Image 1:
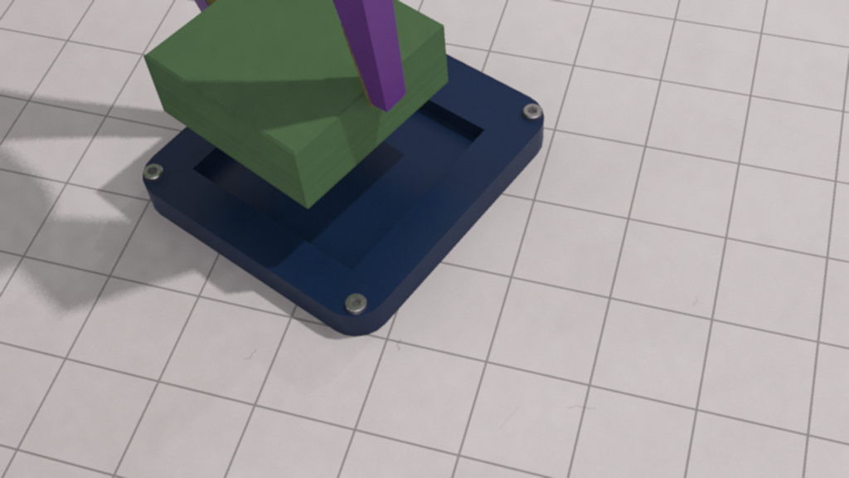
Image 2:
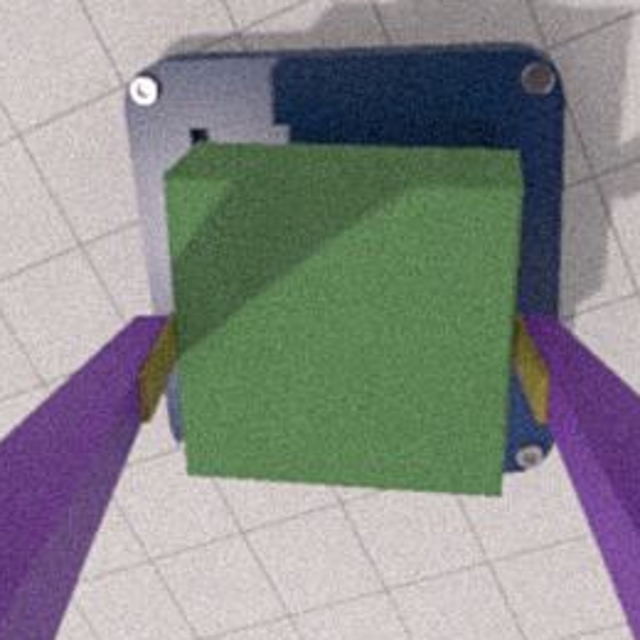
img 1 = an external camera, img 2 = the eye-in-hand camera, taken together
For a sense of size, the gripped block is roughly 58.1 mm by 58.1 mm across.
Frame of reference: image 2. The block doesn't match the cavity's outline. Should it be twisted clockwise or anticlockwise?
anticlockwise
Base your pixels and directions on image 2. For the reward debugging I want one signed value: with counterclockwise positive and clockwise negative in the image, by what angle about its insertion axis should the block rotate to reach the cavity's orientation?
3°
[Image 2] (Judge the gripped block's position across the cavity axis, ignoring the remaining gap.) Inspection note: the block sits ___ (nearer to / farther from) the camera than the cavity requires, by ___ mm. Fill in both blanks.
Nearer to, 6 mm
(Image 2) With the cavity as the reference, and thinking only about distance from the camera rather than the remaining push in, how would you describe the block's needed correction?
Further from the camera
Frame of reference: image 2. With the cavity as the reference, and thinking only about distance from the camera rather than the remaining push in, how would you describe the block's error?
Closer to the camera than the target
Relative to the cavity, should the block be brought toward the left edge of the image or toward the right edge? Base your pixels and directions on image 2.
It should be brought toward the left edge.
